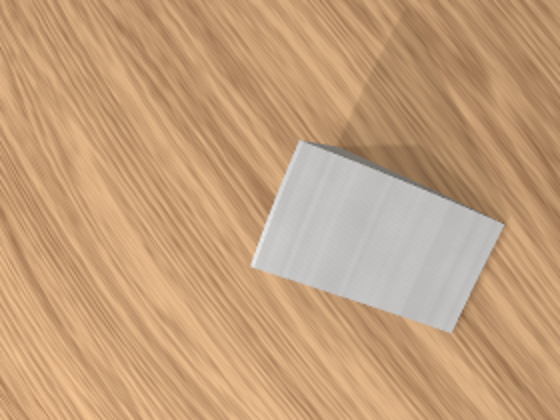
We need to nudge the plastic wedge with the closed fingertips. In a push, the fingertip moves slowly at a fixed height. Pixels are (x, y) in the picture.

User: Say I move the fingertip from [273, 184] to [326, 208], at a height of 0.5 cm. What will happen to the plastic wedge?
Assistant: It slides along with almost no turn.
